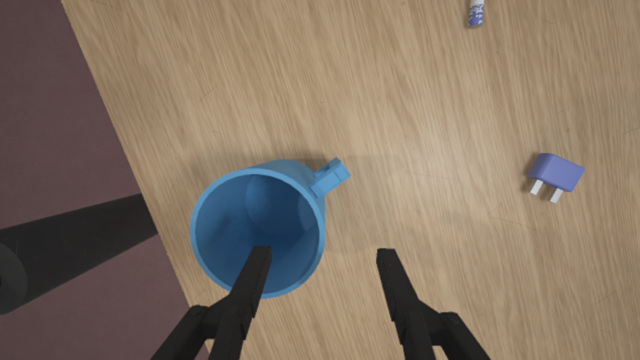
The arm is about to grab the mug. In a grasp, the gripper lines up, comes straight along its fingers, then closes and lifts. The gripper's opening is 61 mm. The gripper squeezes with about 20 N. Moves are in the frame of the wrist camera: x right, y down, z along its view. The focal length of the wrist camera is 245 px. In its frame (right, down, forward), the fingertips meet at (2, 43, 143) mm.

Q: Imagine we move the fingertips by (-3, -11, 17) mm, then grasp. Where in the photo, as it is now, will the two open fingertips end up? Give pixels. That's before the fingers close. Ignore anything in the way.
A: (272, 228) and (366, 230)

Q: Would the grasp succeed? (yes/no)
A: yes

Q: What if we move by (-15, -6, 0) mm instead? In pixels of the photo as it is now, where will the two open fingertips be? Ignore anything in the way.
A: (246, 241) and (350, 243)

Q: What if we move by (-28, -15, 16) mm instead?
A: (233, 223) and (328, 225)

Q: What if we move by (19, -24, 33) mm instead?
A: (307, 206) and (392, 207)
